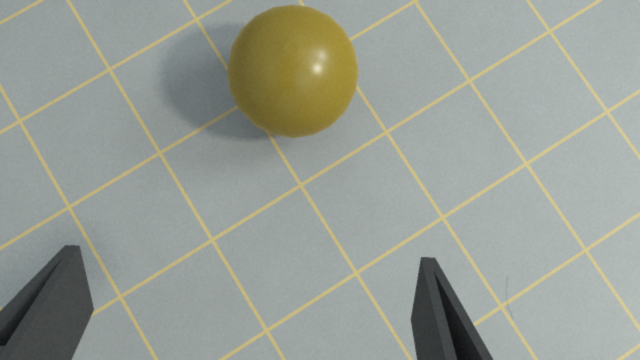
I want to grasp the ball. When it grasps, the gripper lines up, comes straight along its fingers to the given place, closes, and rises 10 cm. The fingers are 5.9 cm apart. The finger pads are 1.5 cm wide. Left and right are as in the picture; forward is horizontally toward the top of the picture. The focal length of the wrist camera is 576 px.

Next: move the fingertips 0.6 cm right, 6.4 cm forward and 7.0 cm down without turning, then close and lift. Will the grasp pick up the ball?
Yes.

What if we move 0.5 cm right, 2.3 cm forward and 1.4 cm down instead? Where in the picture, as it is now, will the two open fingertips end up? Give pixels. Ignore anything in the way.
(142, 164) and (422, 174)

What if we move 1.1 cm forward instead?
(90, 216) and (414, 227)
